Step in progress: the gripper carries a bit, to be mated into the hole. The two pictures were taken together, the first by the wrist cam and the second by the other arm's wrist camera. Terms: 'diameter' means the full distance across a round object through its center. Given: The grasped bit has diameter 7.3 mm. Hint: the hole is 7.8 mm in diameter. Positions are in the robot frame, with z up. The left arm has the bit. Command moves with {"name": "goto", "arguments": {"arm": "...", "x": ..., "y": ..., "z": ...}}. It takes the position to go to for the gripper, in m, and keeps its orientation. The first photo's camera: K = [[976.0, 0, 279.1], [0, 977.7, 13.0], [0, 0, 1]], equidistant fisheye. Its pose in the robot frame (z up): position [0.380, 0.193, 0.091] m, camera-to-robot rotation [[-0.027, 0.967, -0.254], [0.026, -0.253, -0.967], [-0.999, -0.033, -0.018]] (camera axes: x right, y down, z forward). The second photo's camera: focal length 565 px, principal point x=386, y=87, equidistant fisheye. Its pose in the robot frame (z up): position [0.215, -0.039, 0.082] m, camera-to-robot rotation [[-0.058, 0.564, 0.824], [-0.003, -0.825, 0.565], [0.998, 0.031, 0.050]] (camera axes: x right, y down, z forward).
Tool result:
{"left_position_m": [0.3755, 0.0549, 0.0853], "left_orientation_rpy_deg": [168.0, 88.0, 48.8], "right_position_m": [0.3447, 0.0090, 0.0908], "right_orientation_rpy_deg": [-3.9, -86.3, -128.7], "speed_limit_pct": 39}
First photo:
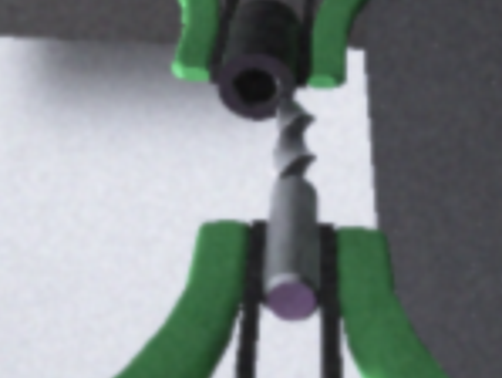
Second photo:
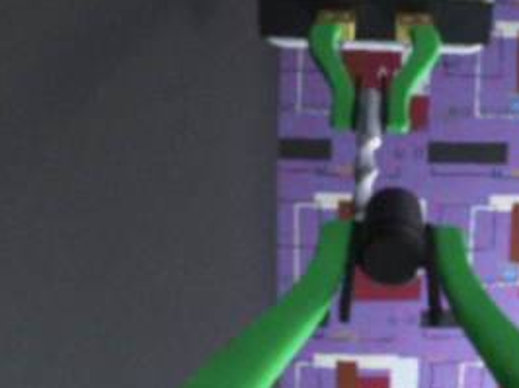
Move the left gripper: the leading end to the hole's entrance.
{"name": "goto", "arguments": {"arm": "left", "x": 0.3713, "y": 0.0547, "z": 0.0928}}
